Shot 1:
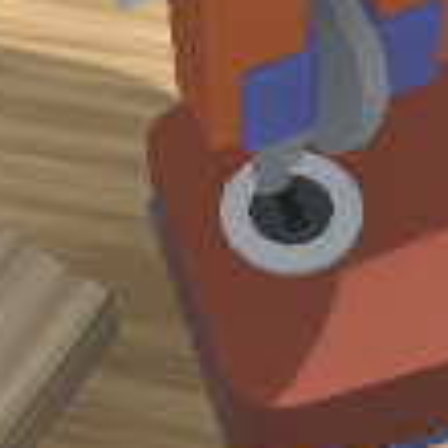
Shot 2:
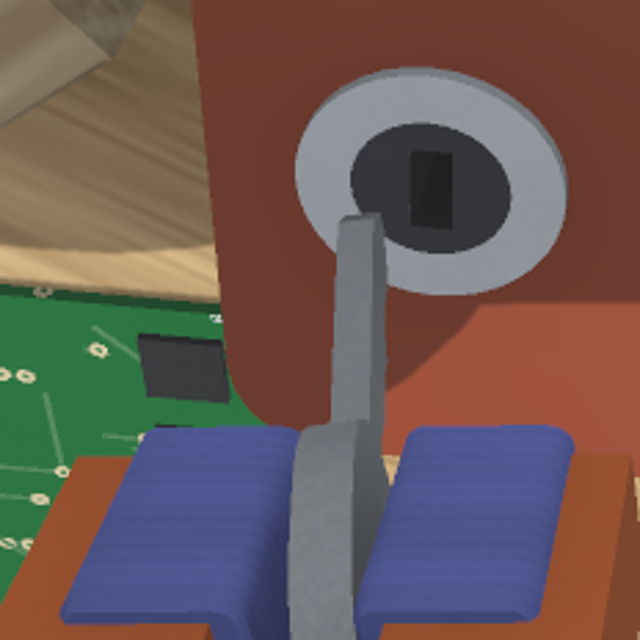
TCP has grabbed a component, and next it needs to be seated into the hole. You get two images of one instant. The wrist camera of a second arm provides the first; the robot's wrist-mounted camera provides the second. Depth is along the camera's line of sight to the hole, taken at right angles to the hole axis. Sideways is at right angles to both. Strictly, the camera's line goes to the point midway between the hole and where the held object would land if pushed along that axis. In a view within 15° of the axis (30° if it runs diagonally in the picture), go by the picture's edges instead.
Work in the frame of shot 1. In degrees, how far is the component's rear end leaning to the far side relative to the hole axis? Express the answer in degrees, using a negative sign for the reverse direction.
-5

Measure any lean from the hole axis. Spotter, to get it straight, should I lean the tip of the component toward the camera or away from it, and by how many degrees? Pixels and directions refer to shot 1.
Toward the camera, 5°

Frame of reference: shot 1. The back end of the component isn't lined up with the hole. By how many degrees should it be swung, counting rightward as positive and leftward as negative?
-14°

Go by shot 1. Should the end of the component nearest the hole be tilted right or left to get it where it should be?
right

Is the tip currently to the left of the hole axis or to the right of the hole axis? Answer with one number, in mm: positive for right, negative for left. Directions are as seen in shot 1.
-3.8

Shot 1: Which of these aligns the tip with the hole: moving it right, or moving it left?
Right
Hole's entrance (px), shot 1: (291, 209)
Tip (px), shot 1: (265, 186)
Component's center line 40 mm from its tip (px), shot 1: (339, 36)
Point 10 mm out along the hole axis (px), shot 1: (291, 172)
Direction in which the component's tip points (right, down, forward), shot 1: [-0.17, 0.44, 0.88]
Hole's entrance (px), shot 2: (431, 189)
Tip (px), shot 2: (364, 222)
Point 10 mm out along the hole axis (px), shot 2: (404, 266)
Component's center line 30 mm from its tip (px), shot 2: (356, 553)
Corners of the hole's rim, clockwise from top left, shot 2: (408, 149), (451, 153), (452, 229), (410, 225)
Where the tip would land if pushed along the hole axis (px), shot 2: (383, 174)
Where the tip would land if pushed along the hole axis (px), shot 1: (265, 210)
